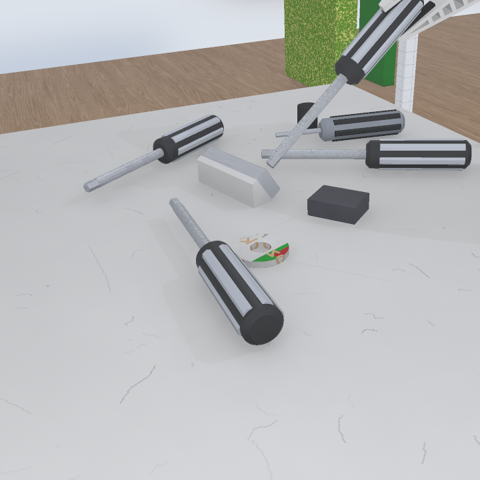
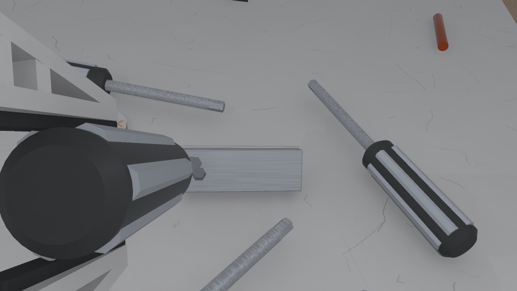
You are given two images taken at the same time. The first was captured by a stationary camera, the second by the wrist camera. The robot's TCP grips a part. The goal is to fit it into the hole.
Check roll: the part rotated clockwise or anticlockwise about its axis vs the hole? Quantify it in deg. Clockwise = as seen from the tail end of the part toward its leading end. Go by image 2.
1° anticlockwise
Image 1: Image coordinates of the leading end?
(269, 165)
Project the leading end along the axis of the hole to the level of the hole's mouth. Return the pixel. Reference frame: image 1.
(263, 171)
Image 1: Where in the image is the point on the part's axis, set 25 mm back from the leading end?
(292, 138)
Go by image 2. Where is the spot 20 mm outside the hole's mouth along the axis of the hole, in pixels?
(199, 181)
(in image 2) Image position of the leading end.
(194, 163)
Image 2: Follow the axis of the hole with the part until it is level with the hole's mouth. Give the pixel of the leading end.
(194, 161)
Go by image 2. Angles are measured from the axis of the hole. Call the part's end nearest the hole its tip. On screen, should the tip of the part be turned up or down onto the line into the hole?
up
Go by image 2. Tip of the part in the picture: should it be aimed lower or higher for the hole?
higher
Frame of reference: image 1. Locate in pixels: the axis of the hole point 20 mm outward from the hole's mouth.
(283, 155)
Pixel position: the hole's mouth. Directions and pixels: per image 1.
(266, 176)
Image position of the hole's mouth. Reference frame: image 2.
(198, 174)
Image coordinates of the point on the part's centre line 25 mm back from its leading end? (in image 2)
(187, 165)
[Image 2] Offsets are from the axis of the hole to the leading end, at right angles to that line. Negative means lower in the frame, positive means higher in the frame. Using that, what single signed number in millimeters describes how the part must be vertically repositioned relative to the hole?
-7 mm
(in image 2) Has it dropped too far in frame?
No
